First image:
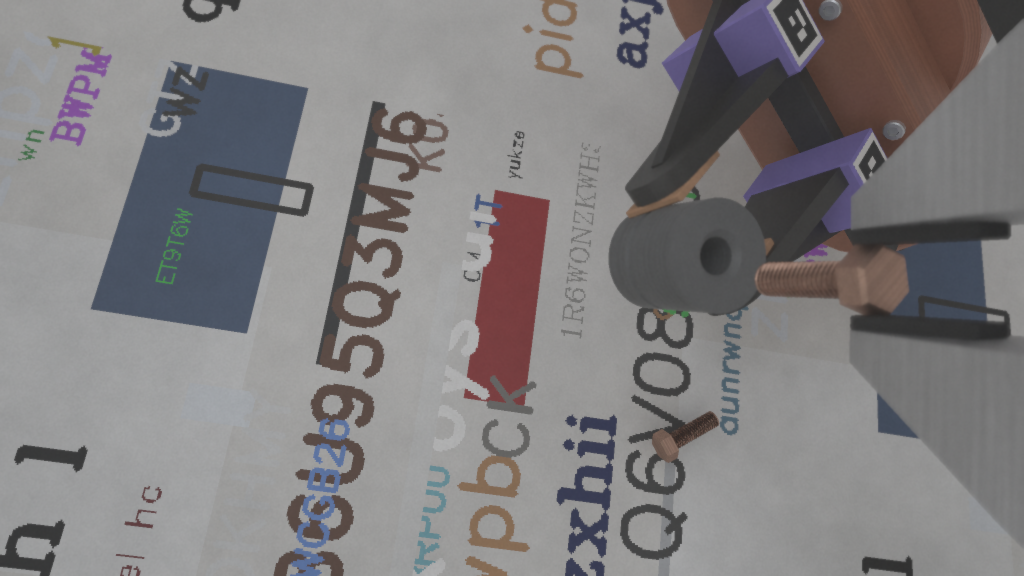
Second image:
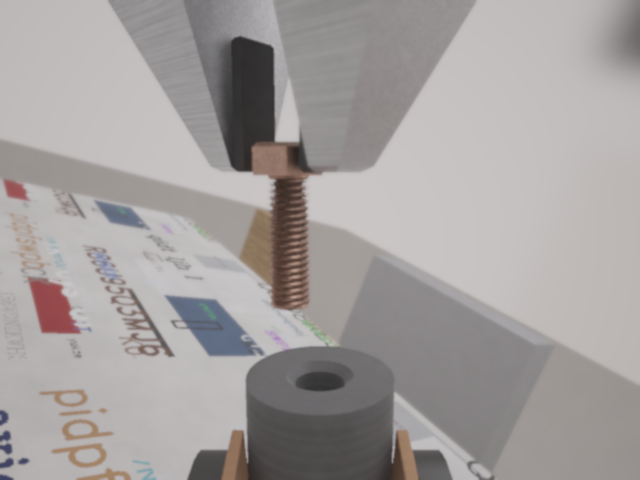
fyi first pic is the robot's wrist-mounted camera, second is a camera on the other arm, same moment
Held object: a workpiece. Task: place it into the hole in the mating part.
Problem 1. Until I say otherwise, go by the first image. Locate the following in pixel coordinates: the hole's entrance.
[720, 255]
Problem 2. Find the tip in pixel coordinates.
[767, 279]
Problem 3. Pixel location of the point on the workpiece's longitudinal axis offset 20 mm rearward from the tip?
[867, 280]
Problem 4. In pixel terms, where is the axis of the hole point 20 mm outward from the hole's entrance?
[804, 252]
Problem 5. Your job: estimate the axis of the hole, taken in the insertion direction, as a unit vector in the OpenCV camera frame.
[-0.38, -0.02, 0.93]
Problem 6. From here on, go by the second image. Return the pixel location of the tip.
[289, 304]
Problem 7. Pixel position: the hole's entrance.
[320, 374]
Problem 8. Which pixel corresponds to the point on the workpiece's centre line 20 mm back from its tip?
[288, 166]
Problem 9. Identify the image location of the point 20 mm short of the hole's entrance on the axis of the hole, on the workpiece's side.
[320, 240]
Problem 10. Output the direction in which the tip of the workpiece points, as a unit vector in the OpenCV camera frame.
[0.00, 0.99, 0.16]
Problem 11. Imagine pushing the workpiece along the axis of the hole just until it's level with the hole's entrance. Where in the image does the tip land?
[290, 370]
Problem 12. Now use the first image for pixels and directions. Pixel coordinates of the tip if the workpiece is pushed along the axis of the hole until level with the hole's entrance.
[727, 279]
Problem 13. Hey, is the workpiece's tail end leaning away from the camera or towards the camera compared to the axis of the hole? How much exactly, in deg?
0 deg
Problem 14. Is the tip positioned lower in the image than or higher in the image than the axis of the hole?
lower
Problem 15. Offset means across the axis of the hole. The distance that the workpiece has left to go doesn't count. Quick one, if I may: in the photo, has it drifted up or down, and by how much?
Down, 4.4 mm
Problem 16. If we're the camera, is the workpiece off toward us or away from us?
away from us
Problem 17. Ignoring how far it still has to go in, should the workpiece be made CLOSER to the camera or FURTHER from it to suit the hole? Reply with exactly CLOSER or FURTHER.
CLOSER
